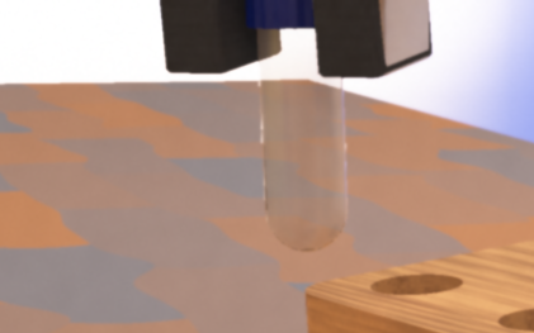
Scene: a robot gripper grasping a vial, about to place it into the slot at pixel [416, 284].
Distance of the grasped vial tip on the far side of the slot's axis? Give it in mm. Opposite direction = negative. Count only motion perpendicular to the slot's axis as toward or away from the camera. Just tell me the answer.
-2
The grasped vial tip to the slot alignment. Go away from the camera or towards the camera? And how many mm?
2 mm away
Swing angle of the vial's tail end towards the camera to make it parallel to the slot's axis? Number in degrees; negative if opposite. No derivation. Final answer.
1
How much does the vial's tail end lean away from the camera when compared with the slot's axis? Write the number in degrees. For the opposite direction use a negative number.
1
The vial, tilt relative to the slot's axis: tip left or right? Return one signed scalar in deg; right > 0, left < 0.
-2
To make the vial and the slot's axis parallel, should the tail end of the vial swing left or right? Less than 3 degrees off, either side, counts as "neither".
neither
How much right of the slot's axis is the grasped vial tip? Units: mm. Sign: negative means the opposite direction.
-15
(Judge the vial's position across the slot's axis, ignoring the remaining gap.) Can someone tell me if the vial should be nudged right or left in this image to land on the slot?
It should be nudged right.
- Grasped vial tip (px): (308,250)
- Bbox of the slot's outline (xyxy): [370, 274, 463, 295]
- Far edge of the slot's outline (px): (415,274)
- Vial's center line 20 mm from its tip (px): (302,112)
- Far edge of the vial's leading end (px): (308,248)
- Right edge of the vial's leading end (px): (316,250)
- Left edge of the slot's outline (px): (370,287)
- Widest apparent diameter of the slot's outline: 93 px
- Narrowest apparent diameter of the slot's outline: 20 px
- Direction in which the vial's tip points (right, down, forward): [0.02, 0.97, 0.25]
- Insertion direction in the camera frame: [0.04, 0.96, 0.26]
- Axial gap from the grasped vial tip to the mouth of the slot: 7 mm
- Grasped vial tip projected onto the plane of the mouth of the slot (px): (311,294)
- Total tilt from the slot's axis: 2 degrees
